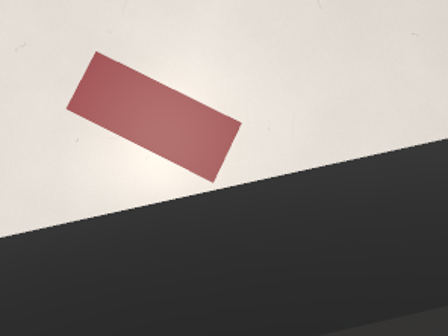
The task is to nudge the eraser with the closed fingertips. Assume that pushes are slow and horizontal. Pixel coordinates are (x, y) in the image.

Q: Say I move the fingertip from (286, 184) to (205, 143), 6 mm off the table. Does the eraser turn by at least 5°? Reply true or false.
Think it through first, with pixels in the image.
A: In the image, it goes mostly left.
The center of mass is at (154, 116).
The push's line passes through the center of mass.
Pushing left, through the center of mass, slides it with almost no turn.
Answer: false
